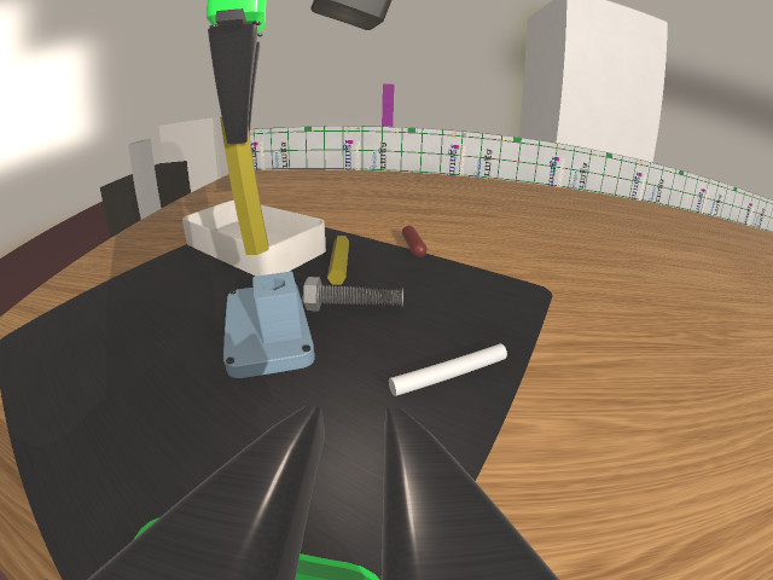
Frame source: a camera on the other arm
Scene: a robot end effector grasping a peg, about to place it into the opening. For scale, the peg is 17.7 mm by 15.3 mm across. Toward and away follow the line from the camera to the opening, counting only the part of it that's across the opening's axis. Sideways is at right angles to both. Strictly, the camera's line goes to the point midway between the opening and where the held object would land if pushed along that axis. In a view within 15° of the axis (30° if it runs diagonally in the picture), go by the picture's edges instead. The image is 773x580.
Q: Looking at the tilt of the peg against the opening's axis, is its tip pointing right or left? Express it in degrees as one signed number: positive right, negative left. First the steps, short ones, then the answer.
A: Tip at x=257, y=249
50 mm back along its center line: x=242, y=175
If it were straight, that would be at x=249, y=175
The difference has a component of 6.3 px left
At about 1.61 px/mm, that's 6.3 / 1.61 = 3.9 mm
Its top leans asin(3.9 / 50) = 4° that way, so its tip points right
So: 4
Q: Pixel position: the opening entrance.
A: x=274, y=284
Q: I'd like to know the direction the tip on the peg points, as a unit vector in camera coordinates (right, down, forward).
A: [0.05, 0.87, 0.49]
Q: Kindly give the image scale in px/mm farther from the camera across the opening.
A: 0.7
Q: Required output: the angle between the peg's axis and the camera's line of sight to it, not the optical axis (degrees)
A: 69 degrees
